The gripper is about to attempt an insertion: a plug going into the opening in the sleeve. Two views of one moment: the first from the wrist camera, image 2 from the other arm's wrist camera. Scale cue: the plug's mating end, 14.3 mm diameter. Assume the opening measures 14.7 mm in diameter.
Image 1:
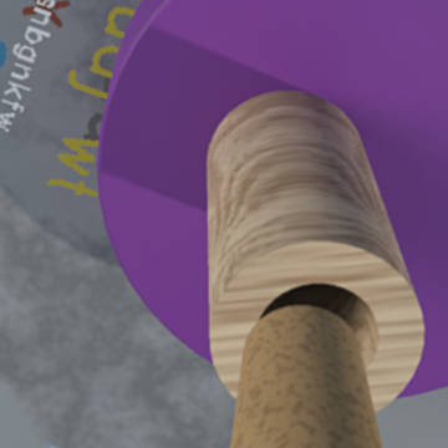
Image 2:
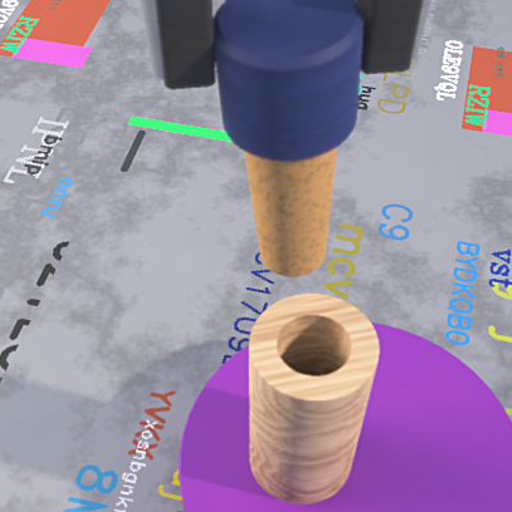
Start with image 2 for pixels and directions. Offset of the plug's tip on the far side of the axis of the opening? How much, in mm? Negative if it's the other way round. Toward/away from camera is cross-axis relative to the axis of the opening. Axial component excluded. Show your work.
Image 2: leading end at (293, 251), opening at (314, 344)
Image 1: leading end at (301, 357), opening at (316, 338)
Let g be the gap along the axis, d the offset away from image 2's camera, and s the offset to the right in image 2
s ≈ -5.6 mm
In image 2 it looks 16.4 mm out along the axis: 0.57 g + 0.82 d + 0.03 s = 16.4
In image 1 it looks 1.6 mm out along the axis: 0.55 g - 0.76 d + 0.34 s = 1.6
Solving: g = 17.5 mm, d = 8.0 mm
So: 8.0

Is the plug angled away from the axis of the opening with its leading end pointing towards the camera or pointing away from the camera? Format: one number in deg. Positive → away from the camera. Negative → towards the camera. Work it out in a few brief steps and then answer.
If it were straight, the plug would be seen about 42° from end-on
It's seen about 41° from end-on
Its rear end leans 42 - 41 = 1° towards the camera, so its leading end points away from the camera
So: 1

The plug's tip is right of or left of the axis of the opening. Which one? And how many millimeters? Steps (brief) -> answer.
Leading end at (293, 251), opening at (314, 344)
Gap along the axis ≈ 17.4 mm
Pushed straight in, it lands at (289, 309)
Its miss has a component of 28.2 px left
Scale that way ≈ 5.05 px/mm
Offset = 28.2 / 5.05 = 5.6 mm
So: left, 5.6 mm

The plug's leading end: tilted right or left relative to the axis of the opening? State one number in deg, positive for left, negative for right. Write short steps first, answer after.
Leading end at (293, 251)
30 mm back along its center line: (289, 117)
If it were straight, that would be at (302, 117)
The difference has a component of 12.6 px left
At about 6.7 px/mm, that's 12.6 / 6.7 = 1.9 mm
Its rear end leans asin(1.9 / 30) = 4° that way, so its leading end points right
So: -4
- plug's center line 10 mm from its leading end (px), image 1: (304, 420)
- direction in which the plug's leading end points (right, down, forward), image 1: [0.06, -0.27, 0.96]
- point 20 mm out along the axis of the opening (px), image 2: (322, 279)
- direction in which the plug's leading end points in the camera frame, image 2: [0.06, 0.53, 0.84]
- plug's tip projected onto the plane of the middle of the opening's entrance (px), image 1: (288, 269)

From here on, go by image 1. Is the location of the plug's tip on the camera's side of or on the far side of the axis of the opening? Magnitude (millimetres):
camera's side, 9.6 mm

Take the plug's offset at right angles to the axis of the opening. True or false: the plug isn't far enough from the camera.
True

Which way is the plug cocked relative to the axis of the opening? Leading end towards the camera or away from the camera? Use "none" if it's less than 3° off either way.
none
